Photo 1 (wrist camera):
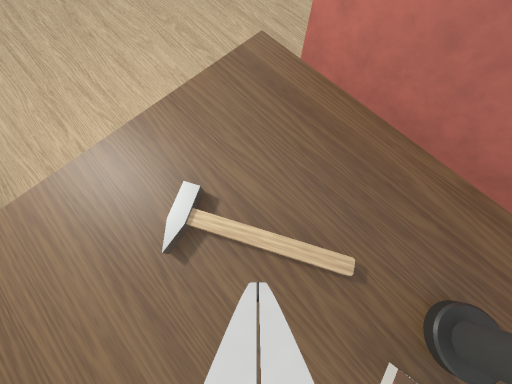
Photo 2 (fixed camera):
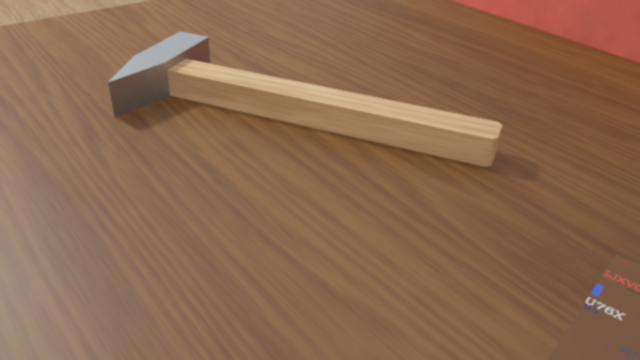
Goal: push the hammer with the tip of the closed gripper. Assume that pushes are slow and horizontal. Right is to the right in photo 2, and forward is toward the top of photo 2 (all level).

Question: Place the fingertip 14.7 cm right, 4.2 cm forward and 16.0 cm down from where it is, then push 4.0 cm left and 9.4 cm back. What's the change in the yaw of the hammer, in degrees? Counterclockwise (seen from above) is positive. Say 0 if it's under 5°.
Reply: -17
